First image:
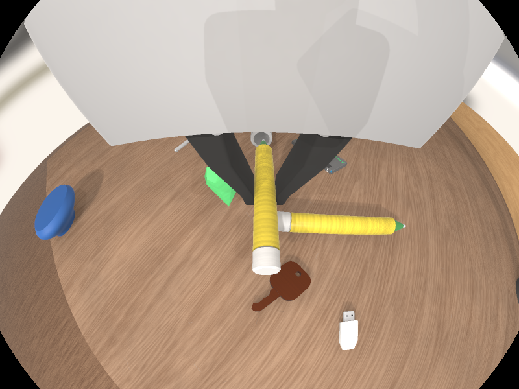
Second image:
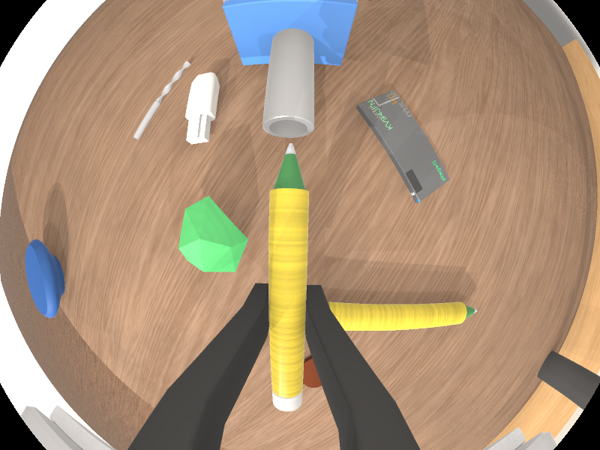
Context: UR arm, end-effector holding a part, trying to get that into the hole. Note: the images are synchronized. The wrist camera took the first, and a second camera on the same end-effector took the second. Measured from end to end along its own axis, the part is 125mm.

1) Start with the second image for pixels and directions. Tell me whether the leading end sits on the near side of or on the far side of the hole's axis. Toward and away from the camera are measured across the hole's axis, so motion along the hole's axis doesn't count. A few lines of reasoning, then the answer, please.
The second image: leading end at (291, 144), hole at (288, 128)
The first image: leading end at (263, 139), hole at (261, 139)
Let g be the gap along the axis, d the offset away from the second image's camera, and s the offset to the right in the second image
s ≈ 1.4 mm
In the second image it looks 6.4 mm out along the axis: 0.9 g + 0.43 d = 6.4
In the first image it looks 0.7 mm out along the axis: 0.53 g + 0.85 d + 0.06 s = 0.7
Solving: g = 9.6 mm, d = -5.3 mm
Final answer: Near side
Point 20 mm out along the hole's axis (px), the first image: (261, 150)
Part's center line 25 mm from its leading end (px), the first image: (263, 154)
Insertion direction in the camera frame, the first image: [0.00, -0.76, 0.65]
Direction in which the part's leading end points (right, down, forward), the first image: [0.00, -0.76, 0.65]
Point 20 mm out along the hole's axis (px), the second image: (286, 171)
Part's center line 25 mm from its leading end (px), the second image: (289, 205)
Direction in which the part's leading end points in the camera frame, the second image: [0.02, -1.00, -0.01]
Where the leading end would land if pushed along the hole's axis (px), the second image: (291, 123)
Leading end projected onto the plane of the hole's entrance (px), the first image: (263, 134)
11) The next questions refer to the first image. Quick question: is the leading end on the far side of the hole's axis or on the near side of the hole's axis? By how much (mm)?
Near side, 5.1 mm
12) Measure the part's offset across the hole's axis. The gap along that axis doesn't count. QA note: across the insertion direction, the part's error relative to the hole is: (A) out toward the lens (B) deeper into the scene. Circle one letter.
A
